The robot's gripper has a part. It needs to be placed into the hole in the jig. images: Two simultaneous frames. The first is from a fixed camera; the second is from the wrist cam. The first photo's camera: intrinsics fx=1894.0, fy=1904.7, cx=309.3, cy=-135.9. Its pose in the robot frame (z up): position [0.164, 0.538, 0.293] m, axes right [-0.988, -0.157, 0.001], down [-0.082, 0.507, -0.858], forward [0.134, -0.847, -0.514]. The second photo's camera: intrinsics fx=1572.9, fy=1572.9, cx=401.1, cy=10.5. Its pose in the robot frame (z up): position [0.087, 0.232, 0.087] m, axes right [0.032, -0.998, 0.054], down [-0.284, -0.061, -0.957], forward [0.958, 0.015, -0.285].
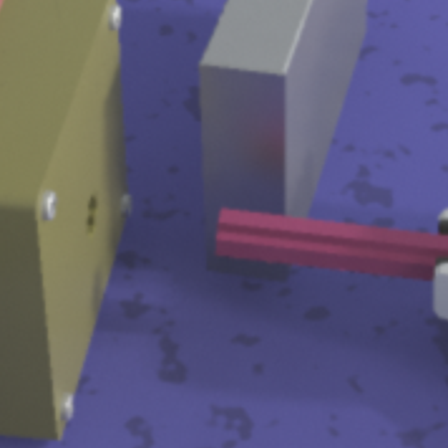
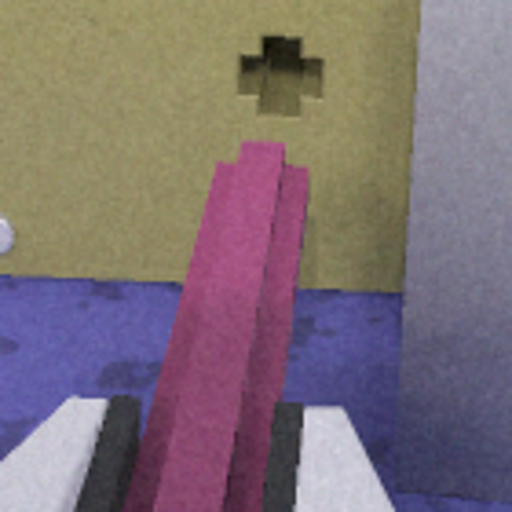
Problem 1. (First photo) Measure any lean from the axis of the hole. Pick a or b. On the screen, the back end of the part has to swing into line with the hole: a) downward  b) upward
b
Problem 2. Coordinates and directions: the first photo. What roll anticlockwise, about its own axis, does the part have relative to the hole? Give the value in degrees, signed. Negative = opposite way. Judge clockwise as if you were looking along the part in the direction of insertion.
0
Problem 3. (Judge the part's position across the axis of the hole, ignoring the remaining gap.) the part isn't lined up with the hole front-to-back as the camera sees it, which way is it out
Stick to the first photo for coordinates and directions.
back, away from the camera
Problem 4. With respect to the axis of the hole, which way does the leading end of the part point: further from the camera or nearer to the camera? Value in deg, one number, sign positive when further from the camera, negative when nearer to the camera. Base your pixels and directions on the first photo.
-1
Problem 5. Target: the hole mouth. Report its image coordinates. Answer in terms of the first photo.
(92, 215)
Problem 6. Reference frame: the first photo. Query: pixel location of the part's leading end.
(219, 232)
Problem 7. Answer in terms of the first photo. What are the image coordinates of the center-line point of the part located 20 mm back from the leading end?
(315, 243)
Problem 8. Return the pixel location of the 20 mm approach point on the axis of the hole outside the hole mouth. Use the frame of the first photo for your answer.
(187, 223)
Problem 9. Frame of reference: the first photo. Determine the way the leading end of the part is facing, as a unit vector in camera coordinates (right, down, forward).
[-0.99, -0.10, 0.08]
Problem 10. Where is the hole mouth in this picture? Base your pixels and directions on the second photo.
(280, 77)
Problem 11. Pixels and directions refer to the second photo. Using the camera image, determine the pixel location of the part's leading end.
(262, 183)
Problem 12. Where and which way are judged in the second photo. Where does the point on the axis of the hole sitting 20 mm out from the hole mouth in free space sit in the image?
(267, 142)
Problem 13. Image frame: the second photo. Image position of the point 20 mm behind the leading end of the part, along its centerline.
(243, 283)
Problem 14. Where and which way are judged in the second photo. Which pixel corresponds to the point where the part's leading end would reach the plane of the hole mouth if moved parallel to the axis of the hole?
(280, 91)
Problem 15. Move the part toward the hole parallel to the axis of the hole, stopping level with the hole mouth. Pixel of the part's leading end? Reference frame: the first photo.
(92, 221)
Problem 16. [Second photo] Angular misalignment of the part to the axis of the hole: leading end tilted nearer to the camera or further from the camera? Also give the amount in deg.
Nearer, 2°
